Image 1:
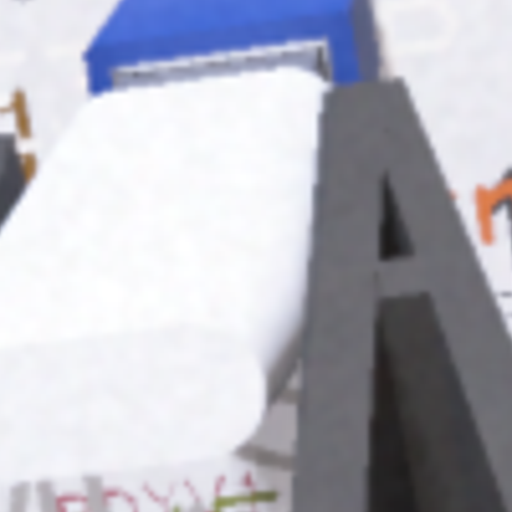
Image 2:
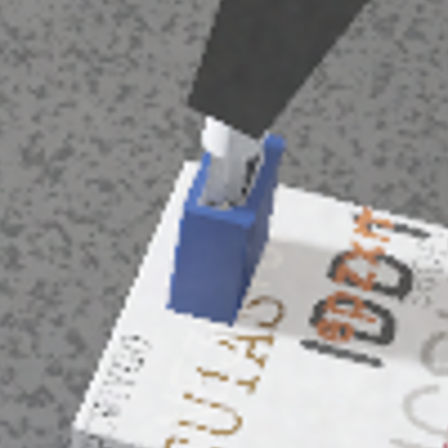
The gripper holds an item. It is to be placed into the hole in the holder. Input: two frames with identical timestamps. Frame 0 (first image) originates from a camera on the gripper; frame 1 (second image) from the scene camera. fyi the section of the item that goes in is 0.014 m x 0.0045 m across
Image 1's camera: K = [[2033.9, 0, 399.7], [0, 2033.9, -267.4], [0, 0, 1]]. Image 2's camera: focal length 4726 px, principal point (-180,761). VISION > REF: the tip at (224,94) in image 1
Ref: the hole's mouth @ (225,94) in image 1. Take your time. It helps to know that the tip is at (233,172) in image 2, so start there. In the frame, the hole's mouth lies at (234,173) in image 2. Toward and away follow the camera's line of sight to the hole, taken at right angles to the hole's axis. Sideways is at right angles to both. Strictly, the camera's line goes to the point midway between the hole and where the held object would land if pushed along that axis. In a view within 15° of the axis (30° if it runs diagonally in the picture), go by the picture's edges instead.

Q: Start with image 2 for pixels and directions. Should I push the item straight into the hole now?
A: Yes. It's lined up and straight, so slide it straight in.
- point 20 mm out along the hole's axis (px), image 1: (184,193)
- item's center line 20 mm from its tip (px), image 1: (183,193)
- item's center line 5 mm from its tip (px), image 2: (238,143)
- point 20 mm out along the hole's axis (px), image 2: (254,54)
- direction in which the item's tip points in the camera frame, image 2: [-0.06, 0.67, 0.74]
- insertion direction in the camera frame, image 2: [-0.06, 0.67, 0.74]
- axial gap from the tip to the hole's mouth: 0.2 mm
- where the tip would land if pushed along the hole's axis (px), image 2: (233,173)
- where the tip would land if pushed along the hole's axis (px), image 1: (224,93)
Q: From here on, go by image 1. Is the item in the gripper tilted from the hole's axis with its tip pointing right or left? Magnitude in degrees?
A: 0 degrees
